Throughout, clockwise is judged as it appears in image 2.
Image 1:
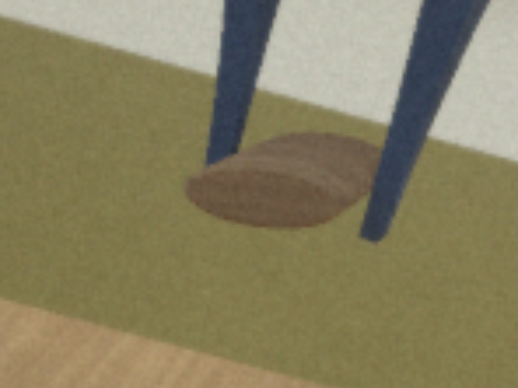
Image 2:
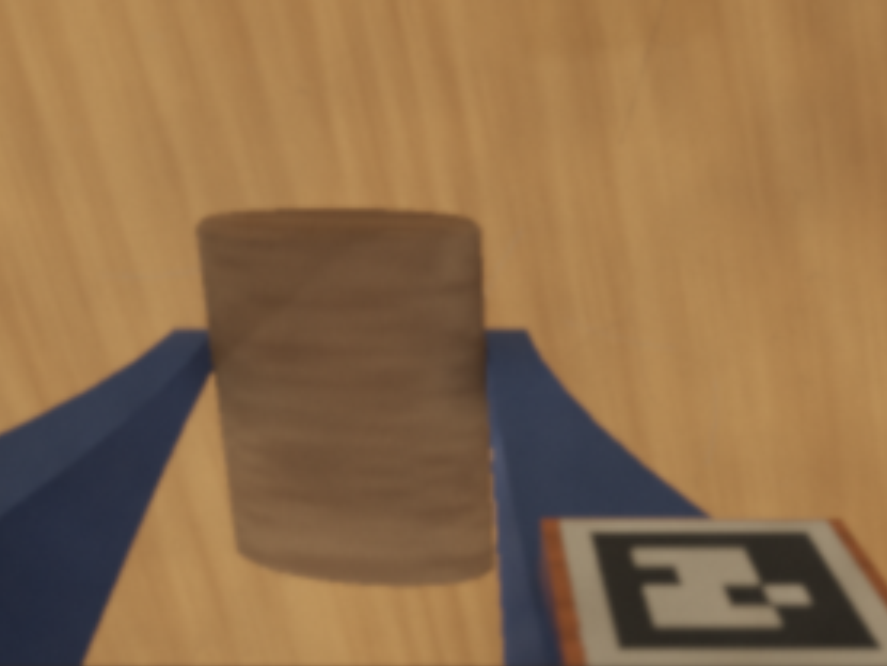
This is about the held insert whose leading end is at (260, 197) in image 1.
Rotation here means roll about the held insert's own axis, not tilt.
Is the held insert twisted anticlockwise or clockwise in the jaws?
clockwise
